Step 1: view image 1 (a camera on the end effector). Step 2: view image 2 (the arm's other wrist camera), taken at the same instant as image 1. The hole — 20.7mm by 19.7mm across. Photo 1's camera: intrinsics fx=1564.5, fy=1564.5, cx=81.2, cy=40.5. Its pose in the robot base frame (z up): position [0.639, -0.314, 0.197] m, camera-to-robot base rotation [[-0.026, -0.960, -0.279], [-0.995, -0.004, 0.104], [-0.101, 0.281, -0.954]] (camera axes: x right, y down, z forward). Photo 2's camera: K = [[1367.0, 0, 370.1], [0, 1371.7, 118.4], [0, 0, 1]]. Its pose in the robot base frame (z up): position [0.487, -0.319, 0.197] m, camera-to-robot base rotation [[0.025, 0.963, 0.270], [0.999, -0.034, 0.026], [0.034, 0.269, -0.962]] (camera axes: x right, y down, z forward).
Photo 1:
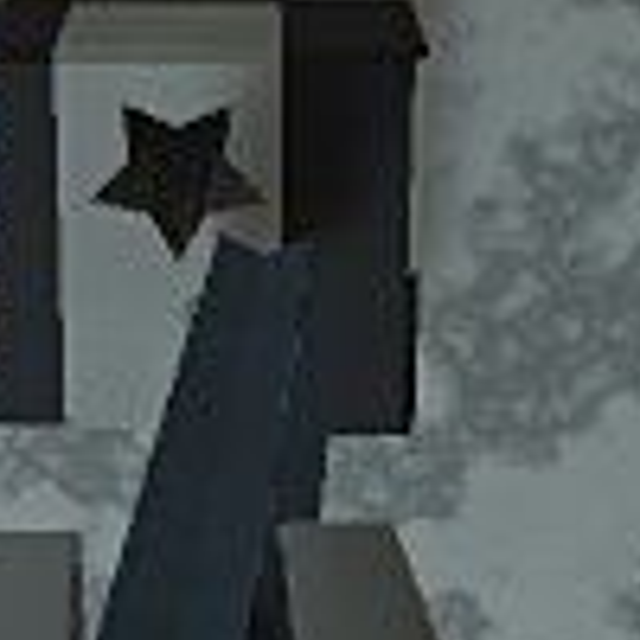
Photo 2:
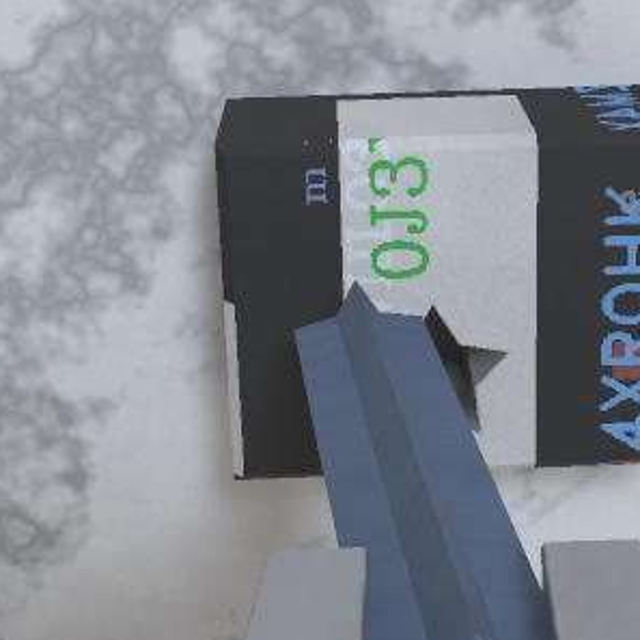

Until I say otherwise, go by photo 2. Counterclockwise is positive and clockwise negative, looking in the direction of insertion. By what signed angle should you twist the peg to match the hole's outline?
-2°

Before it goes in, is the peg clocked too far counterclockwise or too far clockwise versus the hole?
counterclockwise

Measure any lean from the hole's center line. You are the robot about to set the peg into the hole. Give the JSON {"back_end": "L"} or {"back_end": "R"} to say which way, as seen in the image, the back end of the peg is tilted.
{"back_end": "R"}

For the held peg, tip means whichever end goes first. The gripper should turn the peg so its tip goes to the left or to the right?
So the tip goes to the right.

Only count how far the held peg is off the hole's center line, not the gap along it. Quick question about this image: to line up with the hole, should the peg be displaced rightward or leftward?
It should be displaced rightward.

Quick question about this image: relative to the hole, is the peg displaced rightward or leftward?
It's displaced leftward.

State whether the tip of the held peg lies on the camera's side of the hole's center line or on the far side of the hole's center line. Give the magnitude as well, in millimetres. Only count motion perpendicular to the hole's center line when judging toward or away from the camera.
11.2 mm to the camera's side
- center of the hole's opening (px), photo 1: (177, 175)
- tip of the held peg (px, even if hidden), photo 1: (267, 288)
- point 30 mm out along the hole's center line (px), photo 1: (164, 285)
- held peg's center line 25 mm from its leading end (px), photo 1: (244, 399)
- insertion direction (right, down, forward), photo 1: [0.10, -0.28, 0.95]
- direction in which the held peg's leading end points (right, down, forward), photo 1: [0.20, -0.29, 0.94]
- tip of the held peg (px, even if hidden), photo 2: (358, 338)
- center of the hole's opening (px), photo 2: (433, 378)
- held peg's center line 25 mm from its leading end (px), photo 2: (386, 429)
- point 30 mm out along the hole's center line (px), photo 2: (454, 494)
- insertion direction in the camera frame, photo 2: [-0.03, -0.27, 0.96]
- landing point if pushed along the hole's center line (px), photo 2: (356, 312)
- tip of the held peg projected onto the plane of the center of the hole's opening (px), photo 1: (266, 258)

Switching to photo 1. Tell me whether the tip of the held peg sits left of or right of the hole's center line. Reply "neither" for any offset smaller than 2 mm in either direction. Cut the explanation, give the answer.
right

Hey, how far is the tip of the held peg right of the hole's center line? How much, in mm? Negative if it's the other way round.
+10.8
